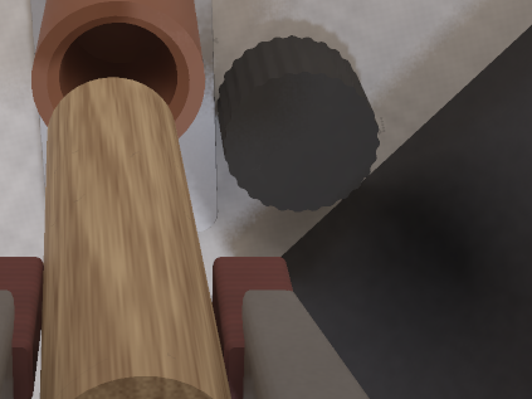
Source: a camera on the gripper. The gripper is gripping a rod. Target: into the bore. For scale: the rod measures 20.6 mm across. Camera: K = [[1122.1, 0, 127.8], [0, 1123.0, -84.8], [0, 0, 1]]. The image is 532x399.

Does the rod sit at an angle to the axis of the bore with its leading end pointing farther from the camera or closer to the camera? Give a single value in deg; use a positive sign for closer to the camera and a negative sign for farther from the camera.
0
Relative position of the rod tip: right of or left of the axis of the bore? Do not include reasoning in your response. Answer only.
left
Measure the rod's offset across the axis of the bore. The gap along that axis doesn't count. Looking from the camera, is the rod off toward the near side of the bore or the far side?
Far side
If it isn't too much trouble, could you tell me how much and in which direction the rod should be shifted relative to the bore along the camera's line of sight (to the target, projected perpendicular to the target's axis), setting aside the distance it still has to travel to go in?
1.0 mm toward the camera
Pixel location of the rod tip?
(111, 136)
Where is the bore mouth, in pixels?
(118, 82)
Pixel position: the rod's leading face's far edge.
(109, 193)
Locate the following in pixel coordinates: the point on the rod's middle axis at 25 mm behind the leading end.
(119, 223)
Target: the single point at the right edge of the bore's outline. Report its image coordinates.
(177, 84)
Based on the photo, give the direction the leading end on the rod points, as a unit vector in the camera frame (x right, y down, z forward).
[-0.06, -0.29, 0.96]
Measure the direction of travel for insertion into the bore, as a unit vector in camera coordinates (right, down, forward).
[0.00, -0.29, 0.96]
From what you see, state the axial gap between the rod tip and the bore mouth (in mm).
18.0
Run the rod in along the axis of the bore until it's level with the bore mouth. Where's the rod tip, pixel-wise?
(113, 87)
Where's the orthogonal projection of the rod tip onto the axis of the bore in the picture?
(116, 131)
